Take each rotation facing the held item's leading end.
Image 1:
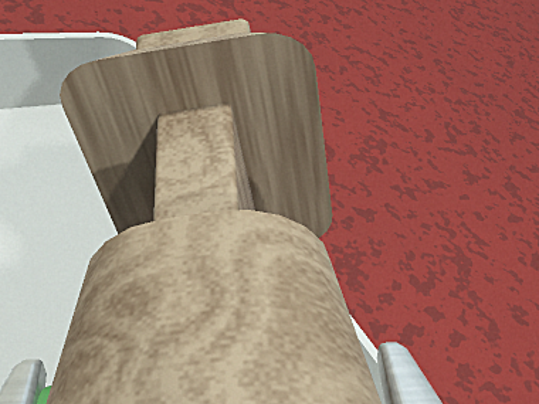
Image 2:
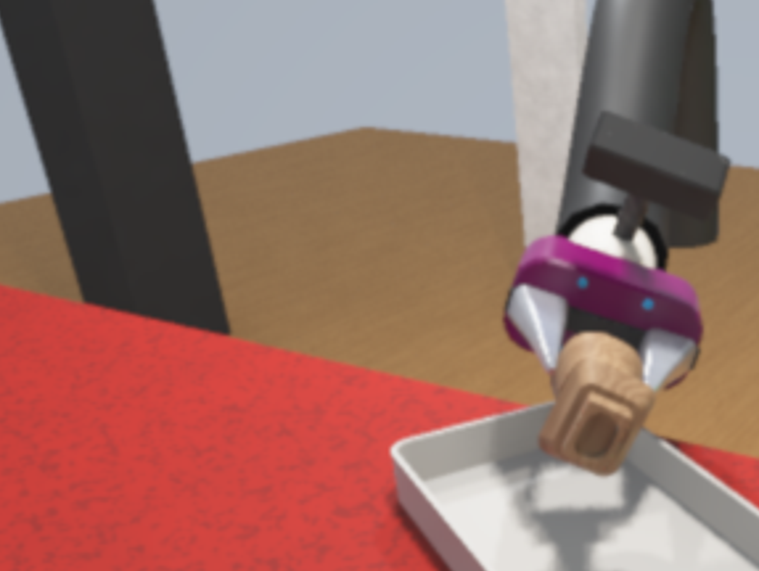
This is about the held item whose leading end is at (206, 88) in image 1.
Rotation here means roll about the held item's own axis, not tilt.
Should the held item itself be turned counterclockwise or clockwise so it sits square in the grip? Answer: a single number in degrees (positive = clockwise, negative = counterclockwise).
-8
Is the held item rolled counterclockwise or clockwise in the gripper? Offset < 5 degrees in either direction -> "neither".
clockwise
